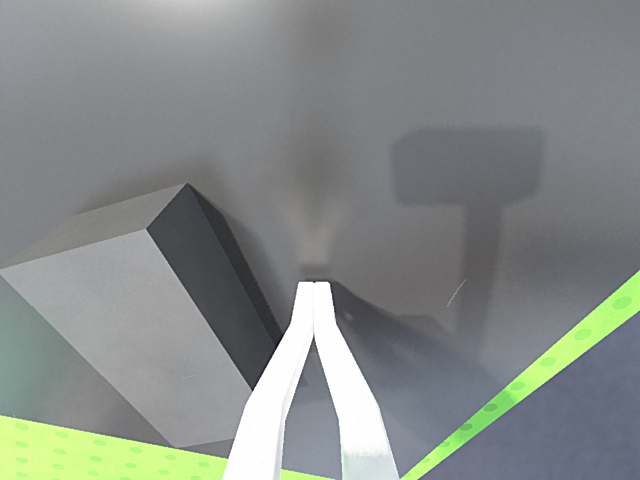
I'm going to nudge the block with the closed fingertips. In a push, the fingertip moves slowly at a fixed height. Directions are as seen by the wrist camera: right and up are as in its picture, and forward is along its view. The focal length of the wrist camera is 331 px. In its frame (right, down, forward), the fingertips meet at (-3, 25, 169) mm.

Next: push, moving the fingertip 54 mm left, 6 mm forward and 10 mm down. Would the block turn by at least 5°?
No

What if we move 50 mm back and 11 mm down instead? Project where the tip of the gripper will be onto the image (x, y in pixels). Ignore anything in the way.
(311, 342)

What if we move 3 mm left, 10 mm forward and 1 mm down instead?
(308, 288)

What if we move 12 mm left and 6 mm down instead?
(291, 301)
